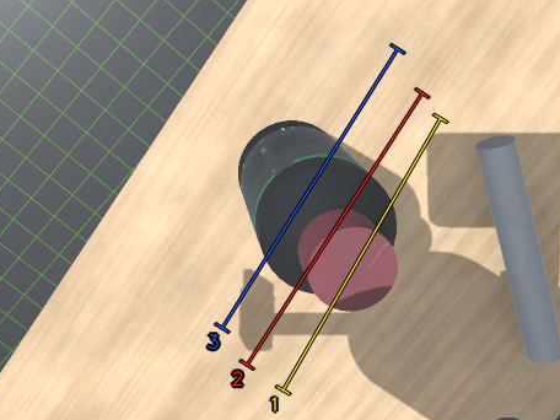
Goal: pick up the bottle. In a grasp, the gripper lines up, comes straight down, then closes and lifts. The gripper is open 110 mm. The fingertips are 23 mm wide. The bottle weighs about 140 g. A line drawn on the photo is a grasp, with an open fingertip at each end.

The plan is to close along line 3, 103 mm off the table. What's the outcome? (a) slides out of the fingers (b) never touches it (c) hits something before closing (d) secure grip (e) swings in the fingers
a
